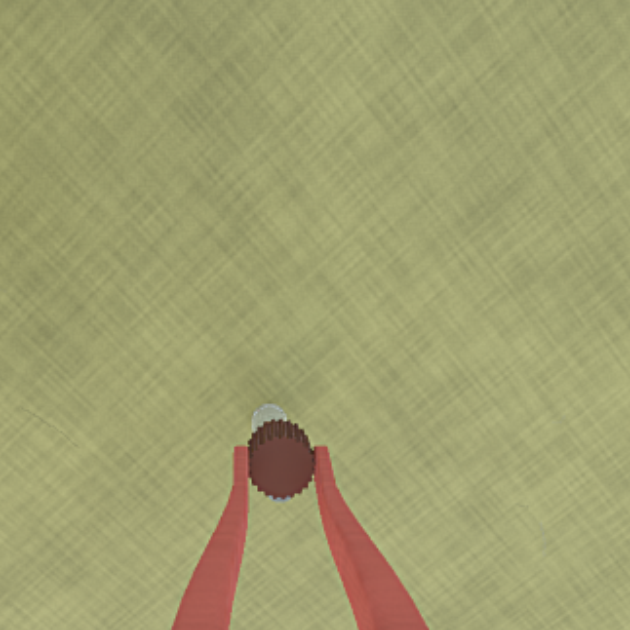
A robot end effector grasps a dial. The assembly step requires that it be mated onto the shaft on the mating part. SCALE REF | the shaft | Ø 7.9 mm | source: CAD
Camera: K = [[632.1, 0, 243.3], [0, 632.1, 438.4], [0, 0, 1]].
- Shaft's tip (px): (280, 491)
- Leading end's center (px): (278, 448)
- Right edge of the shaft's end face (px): (290, 489)
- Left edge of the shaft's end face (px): (271, 493)
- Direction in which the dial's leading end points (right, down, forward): [0.00, -0.32, 0.95]
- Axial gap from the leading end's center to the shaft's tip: 2.1 mm
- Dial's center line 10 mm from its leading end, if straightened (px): (281, 461)
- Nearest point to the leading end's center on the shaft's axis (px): (281, 494)
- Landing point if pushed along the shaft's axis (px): (278, 445)

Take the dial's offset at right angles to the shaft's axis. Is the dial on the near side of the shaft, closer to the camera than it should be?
Yes
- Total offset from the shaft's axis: 13.3 mm
